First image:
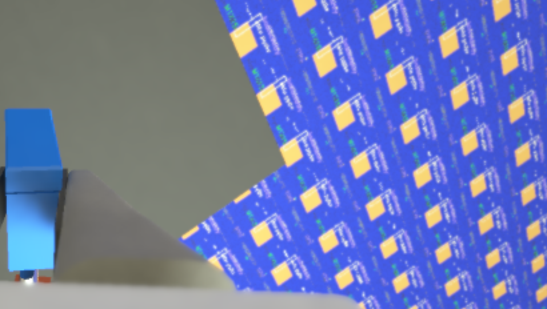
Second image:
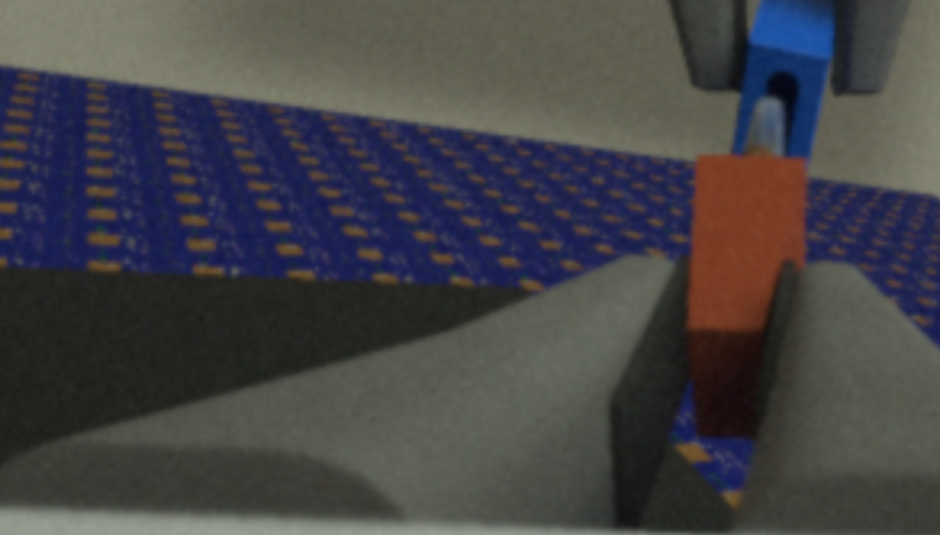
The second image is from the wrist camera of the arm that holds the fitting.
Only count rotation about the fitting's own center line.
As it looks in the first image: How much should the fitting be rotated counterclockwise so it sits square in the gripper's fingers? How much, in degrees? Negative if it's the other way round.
0
